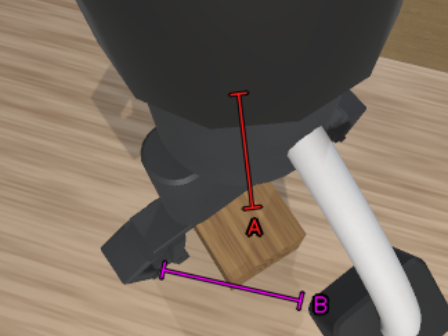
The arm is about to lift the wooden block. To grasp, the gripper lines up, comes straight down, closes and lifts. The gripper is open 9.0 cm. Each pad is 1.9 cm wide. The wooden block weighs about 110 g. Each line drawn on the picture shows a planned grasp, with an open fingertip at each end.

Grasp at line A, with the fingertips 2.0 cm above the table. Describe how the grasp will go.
A finger hits the wooden block on the way in.
